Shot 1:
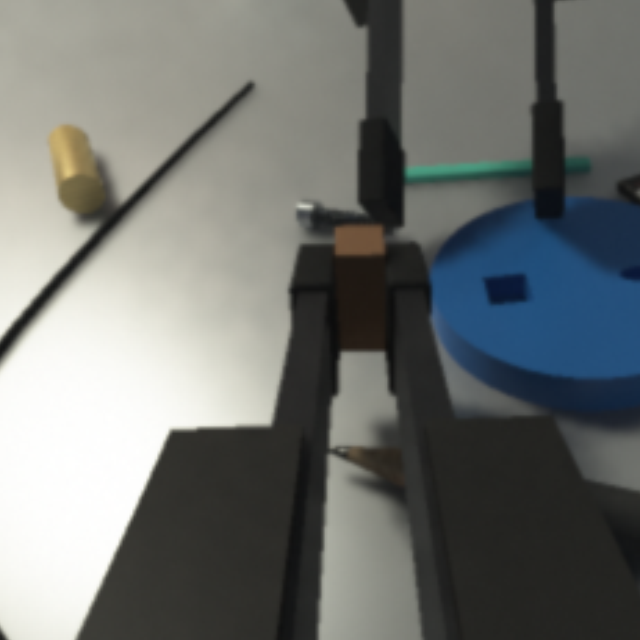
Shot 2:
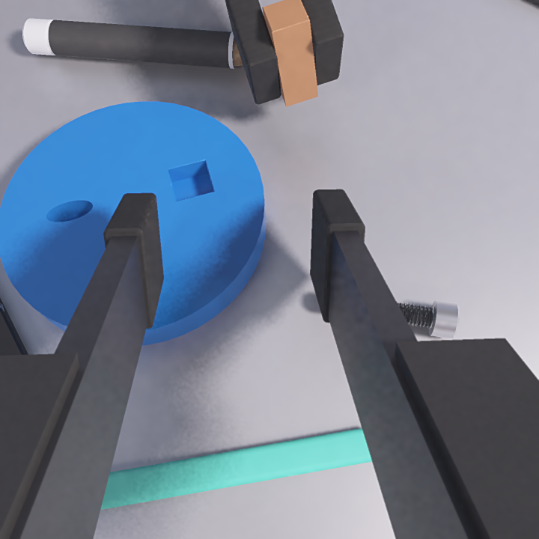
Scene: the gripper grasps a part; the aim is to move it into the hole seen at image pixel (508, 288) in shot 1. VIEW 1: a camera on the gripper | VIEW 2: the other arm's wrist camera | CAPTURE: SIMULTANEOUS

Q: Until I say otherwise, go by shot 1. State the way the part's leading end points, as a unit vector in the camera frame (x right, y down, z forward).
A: [-0.02, 0.71, 0.70]
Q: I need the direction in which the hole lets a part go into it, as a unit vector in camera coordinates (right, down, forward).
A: [0.09, 0.73, 0.67]
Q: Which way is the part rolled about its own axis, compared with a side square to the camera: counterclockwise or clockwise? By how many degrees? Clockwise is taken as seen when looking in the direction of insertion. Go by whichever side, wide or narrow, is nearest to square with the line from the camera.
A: 0 degrees
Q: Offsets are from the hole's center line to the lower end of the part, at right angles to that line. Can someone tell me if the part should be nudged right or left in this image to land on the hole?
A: It should be nudged right.
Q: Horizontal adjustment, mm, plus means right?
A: 36.0 mm
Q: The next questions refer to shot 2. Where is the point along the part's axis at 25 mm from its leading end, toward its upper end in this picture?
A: x=286, y=21
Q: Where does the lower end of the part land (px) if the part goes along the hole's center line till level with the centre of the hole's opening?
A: x=297, y=102
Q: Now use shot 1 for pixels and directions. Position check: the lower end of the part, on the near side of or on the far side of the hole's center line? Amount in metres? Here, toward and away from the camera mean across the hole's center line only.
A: Near side, 0.0203 m
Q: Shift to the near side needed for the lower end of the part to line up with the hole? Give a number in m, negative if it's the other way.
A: -0.0203
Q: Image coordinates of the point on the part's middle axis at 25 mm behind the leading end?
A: x=359, y=249
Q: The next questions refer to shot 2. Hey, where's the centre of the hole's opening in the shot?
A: x=190, y=180
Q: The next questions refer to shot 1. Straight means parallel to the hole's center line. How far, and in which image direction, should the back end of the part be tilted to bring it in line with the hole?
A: 7° to the left
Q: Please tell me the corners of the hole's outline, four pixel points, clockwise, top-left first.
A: x=483, y=277, x=525, y=272, x=535, y=299, x=490, y=305
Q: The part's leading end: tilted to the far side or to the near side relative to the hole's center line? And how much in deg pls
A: Far side, 2 degrees
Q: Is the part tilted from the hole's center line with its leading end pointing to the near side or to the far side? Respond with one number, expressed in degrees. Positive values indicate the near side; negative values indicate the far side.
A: -2
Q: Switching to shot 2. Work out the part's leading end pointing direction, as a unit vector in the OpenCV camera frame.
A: [0.16, 0.42, 0.89]
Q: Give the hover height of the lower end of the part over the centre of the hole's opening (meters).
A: 0.0053 m
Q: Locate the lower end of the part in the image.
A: x=297, y=90
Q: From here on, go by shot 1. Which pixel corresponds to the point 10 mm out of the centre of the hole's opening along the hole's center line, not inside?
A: x=509, y=256
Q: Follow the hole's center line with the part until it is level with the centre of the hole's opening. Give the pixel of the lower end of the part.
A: x=365, y=353
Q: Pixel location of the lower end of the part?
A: x=362, y=337
